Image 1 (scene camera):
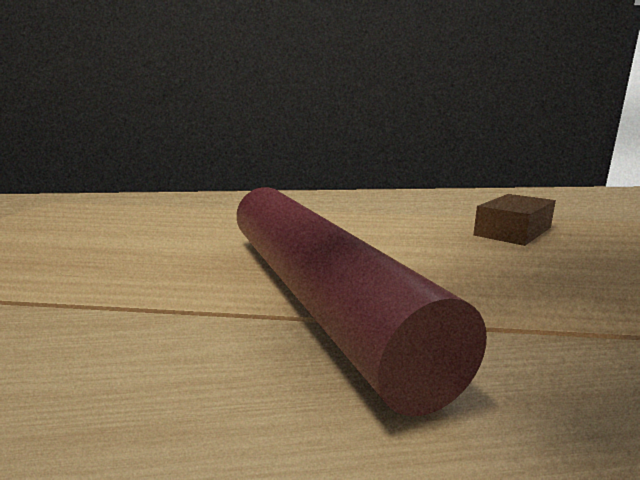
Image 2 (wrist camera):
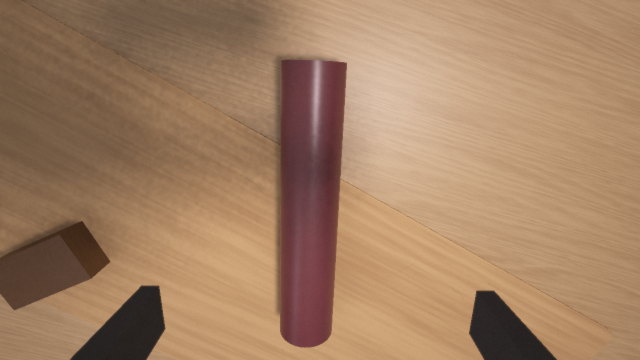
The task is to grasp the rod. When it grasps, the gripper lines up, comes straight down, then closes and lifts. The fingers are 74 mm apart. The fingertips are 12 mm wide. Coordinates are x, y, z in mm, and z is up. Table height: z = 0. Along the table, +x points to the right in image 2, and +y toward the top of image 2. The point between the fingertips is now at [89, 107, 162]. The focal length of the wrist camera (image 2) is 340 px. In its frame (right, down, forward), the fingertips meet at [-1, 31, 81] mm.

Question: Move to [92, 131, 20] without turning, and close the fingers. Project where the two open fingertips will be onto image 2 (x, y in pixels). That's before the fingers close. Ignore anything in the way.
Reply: [264, 124] and [384, 125]

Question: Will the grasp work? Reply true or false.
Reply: true

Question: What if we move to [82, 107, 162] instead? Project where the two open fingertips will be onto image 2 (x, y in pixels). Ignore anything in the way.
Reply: [131, 307] and [441, 312]

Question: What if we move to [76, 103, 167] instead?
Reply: [101, 336] and [422, 341]

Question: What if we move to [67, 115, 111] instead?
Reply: [162, 202] and [359, 205]

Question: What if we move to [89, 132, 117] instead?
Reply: [211, 161] and [426, 164]

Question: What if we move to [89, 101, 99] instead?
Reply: [231, 222] and [406, 225]

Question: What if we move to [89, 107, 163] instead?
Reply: [160, 310] and [474, 315]

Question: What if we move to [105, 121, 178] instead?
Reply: [202, 298] and [607, 304]
